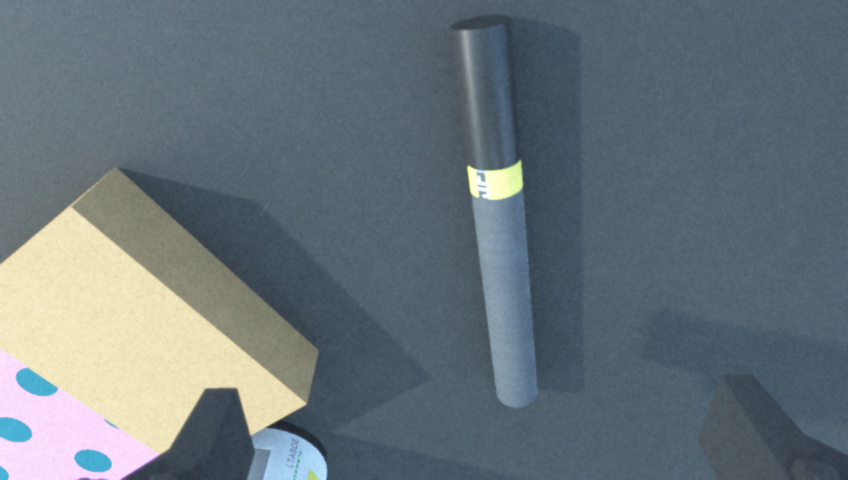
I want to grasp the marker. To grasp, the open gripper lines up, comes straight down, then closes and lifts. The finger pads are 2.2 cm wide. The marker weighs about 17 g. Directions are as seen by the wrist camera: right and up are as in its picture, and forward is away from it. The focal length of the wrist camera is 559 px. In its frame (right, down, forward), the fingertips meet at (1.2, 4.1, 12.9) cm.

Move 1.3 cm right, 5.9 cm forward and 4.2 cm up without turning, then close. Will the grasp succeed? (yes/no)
yes

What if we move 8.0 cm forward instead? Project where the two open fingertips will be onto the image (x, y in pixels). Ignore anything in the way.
(314, 352) and (598, 345)

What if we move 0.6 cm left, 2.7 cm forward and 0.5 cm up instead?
(255, 374) and (637, 365)

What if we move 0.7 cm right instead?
(276, 422) and (737, 411)
